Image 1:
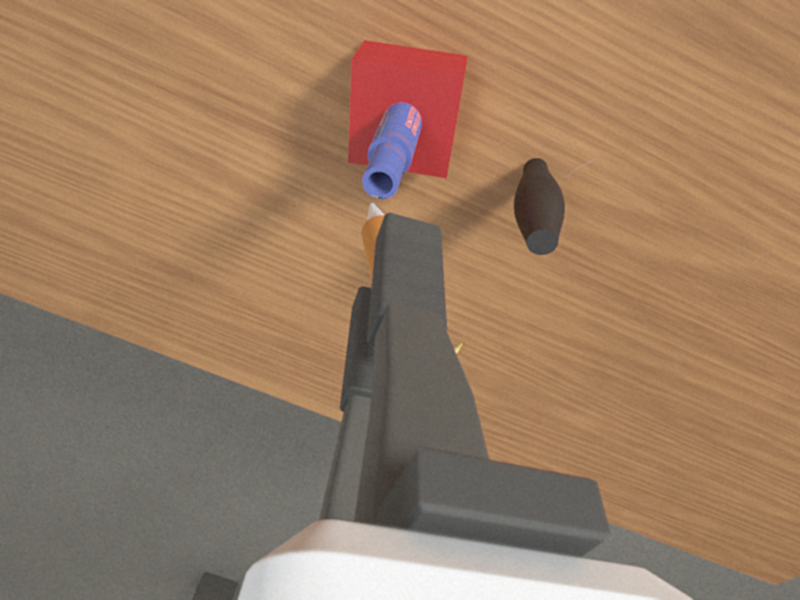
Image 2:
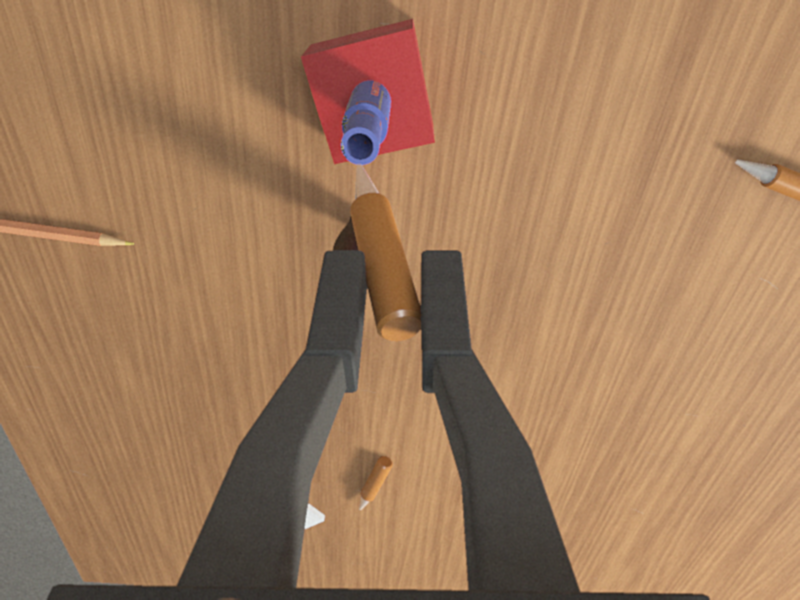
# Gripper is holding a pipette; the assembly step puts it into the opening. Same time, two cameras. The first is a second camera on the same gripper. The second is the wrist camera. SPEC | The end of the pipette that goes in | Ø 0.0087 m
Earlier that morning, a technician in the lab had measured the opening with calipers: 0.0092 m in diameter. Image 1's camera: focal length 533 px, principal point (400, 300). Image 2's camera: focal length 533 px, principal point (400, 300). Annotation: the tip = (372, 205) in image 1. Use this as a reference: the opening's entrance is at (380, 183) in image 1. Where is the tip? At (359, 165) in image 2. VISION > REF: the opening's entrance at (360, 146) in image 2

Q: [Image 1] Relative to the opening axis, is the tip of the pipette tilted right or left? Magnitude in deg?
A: 14° left
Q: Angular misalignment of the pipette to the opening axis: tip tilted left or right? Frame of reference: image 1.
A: Left
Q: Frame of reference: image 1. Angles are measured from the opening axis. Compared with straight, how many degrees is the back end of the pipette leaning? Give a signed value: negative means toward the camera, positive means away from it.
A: -13°
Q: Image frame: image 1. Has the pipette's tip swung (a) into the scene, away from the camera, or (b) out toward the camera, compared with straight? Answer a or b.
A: a
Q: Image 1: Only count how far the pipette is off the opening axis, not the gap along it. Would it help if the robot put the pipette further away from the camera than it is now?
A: Yes
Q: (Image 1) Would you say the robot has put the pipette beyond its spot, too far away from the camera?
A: No
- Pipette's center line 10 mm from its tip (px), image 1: (375, 218)
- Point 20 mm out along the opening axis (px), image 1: (369, 213)
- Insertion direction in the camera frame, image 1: [0.15, -0.65, 0.75]
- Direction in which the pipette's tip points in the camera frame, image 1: [-0.17, -0.54, 0.83]
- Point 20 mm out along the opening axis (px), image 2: (354, 169)
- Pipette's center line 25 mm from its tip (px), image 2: (372, 218)
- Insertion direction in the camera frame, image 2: [0.02, -0.58, 0.81]
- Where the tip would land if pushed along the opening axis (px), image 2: (363, 146)
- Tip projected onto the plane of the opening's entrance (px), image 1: (381, 180)
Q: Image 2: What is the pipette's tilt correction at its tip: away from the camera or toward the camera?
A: The tip needs 11° away from the camera.
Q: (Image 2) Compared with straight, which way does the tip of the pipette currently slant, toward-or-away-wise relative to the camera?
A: Toward the camera
